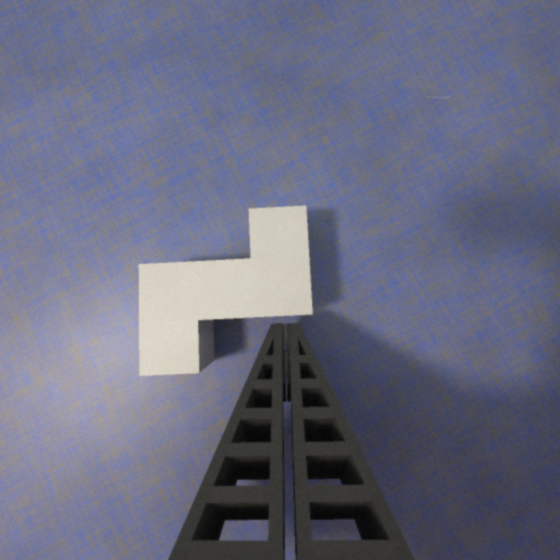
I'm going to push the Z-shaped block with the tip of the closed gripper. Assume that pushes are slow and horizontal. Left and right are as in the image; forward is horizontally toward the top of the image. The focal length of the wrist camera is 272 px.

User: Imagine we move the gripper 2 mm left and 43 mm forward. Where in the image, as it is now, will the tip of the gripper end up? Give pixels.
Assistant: (281, 235)

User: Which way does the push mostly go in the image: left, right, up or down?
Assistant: up

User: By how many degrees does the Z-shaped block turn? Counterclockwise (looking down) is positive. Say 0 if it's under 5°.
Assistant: 45

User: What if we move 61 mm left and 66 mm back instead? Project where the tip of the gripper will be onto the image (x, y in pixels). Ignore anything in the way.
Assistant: (139, 494)

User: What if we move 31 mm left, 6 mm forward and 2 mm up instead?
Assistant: (212, 320)

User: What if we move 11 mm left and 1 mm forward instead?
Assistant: (260, 332)

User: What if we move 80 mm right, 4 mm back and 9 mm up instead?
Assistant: (489, 347)

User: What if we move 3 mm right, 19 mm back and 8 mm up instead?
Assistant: (292, 384)

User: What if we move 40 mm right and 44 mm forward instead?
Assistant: (374, 233)
